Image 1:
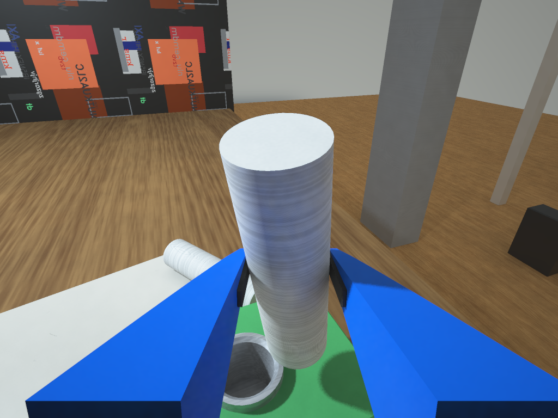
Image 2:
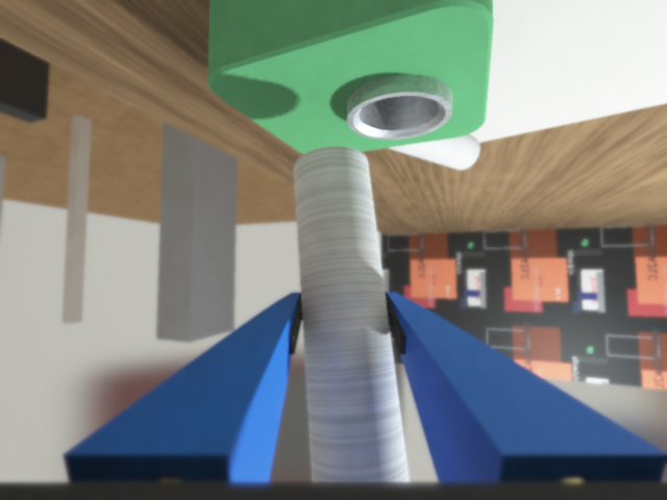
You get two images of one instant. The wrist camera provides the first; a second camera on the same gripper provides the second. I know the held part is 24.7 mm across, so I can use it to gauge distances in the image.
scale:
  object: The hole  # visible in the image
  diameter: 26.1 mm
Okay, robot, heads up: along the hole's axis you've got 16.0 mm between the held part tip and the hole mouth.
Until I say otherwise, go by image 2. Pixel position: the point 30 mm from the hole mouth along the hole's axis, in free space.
(399, 209)
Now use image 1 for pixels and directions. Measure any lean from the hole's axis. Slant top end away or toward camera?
away
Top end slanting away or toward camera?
toward
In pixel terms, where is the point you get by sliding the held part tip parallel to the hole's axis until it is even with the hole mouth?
(295, 362)
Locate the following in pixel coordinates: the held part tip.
(296, 337)
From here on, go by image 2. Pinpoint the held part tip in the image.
(330, 168)
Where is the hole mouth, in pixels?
(398, 119)
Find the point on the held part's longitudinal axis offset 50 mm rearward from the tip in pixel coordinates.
(345, 321)
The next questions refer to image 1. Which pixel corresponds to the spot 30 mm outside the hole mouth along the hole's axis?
(240, 316)
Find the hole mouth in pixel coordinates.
(244, 364)
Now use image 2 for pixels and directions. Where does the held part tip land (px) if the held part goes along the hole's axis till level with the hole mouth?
(330, 121)
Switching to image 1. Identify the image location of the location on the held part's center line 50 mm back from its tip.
(288, 261)
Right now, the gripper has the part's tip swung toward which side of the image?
Right
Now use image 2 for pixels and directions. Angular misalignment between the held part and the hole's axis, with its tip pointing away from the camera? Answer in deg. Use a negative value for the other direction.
12
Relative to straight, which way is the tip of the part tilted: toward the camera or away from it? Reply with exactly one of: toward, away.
away
